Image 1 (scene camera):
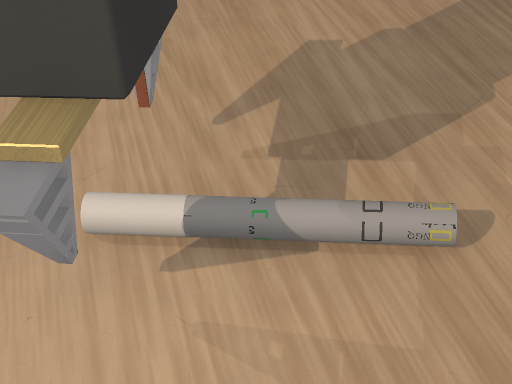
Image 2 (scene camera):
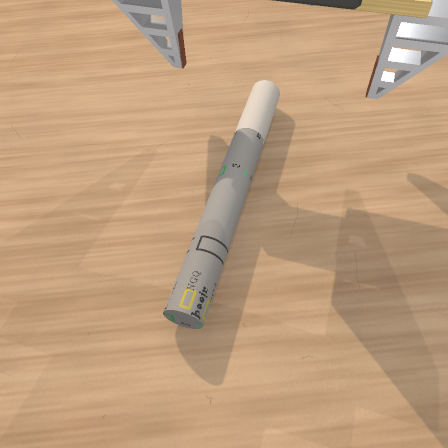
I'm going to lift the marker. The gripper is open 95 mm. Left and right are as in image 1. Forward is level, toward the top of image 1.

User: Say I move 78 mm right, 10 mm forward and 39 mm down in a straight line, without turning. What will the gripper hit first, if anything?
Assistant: The table
